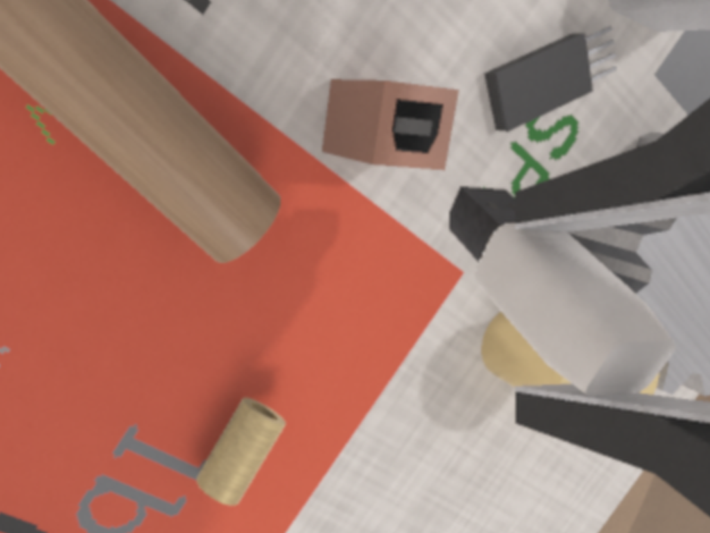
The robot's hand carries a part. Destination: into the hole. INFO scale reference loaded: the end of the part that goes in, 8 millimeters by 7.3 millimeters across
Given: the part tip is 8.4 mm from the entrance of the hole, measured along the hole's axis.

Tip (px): (472, 208)
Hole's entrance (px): (416, 127)
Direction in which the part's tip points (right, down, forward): [-0.27, -0.61, 0.74]
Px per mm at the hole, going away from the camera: 5.6
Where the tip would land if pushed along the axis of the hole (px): (440, 199)

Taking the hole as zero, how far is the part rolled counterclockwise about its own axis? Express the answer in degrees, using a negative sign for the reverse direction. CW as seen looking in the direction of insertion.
0

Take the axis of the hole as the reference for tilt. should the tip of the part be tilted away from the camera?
yes

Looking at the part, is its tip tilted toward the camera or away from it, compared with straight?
toward

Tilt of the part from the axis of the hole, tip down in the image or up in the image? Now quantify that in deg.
Up, 20 deg

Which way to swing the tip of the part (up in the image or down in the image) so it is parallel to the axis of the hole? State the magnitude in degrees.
Down, 20 deg

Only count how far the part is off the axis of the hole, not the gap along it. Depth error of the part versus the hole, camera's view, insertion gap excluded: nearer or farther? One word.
farther
